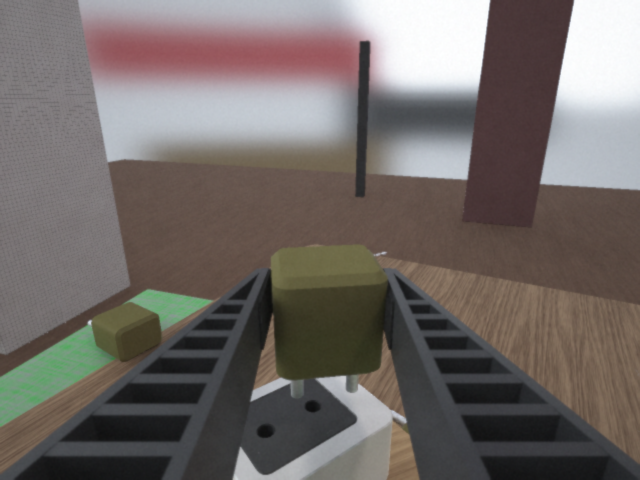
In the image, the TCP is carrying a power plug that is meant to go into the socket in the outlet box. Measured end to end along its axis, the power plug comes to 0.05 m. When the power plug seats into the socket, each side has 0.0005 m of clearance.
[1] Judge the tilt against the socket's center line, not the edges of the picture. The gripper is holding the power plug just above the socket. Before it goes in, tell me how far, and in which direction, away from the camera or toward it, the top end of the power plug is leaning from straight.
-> 2.0 degrees, toward the camera
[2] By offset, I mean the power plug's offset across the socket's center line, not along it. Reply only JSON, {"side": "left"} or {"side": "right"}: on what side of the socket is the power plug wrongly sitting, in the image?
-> {"side": "right"}
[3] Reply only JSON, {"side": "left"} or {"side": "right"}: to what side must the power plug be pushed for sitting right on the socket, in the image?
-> {"side": "left"}
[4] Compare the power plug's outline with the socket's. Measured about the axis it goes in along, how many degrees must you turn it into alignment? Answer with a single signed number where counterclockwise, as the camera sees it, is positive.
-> +28.4 degrees
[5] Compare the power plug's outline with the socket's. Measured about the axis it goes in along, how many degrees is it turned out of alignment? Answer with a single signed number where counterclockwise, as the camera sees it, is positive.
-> -28.4 degrees
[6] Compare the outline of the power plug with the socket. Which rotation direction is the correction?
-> Counterclockwise
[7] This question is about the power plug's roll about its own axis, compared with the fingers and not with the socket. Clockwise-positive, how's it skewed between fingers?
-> -8.5°
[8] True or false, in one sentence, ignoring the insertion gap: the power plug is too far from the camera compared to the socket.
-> True, it is too far from the camera.
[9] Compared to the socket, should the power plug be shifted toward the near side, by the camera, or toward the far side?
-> Toward the near side, 3 mm.
